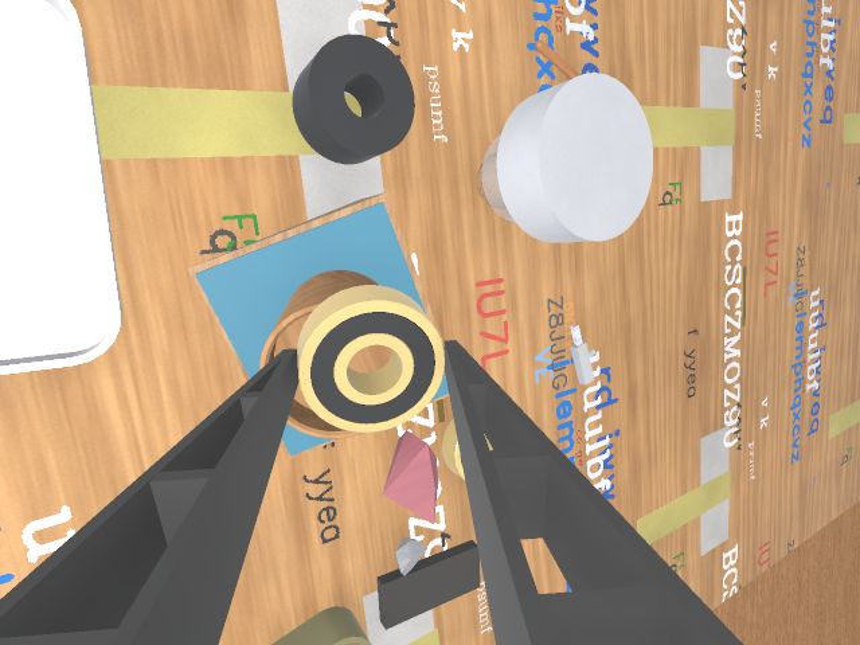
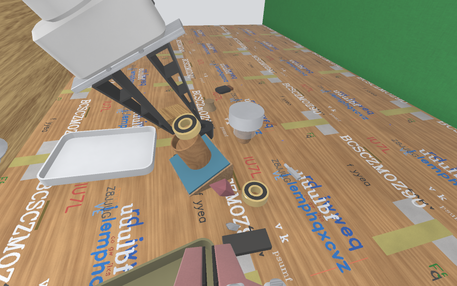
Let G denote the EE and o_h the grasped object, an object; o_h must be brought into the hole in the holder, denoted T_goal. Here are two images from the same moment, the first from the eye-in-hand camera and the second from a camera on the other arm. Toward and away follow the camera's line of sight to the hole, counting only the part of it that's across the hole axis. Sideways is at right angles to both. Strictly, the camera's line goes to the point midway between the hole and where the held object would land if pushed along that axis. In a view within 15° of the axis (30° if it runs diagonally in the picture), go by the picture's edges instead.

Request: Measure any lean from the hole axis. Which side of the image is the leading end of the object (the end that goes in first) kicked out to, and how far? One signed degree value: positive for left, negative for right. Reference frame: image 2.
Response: 5°
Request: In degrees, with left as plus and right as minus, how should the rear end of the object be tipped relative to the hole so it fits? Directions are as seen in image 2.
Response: +5°
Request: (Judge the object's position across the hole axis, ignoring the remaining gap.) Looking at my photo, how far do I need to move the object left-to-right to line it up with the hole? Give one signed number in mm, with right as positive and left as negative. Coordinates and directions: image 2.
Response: -11.4 mm
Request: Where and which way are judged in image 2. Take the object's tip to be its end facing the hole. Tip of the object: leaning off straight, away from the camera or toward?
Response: Away
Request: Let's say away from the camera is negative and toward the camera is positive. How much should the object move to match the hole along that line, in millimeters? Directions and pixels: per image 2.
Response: +5.0 mm
